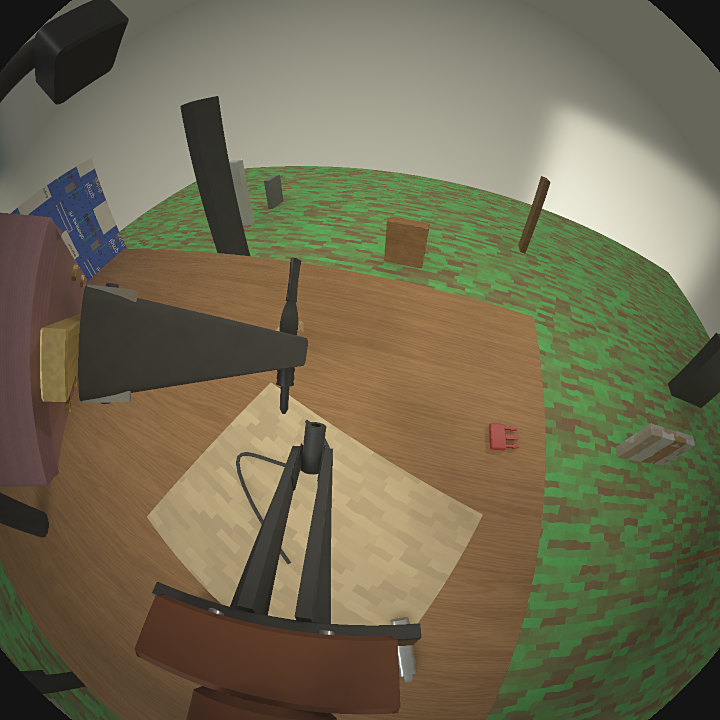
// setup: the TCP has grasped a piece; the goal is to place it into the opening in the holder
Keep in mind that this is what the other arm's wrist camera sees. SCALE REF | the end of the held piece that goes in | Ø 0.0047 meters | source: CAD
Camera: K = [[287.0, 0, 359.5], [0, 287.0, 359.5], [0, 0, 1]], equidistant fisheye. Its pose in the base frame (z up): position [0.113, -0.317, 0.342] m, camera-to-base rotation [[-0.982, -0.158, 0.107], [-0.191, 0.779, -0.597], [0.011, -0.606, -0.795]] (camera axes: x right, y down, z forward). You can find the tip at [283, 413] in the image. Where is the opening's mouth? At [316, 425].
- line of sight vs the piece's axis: 73°
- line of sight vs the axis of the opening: 72°
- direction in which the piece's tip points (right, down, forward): [-0.09, 0.99, 0.09]
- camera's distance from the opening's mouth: 15.2 cm
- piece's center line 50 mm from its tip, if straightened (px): [295, 319]
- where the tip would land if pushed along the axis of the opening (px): [283, 418]
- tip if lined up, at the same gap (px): [316, 420]

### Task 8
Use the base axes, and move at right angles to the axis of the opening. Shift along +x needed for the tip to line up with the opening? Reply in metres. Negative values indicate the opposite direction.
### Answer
-0.0183

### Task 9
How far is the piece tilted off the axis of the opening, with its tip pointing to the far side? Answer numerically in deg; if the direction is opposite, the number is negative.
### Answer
0

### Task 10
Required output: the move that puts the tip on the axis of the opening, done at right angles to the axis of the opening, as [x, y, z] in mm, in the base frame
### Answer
[-18.3, -0.3, -0.3]

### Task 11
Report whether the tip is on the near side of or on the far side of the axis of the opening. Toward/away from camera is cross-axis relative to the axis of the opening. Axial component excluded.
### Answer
far side

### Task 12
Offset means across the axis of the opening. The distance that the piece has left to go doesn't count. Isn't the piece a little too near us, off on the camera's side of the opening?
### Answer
No

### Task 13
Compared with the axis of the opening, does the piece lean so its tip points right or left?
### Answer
right
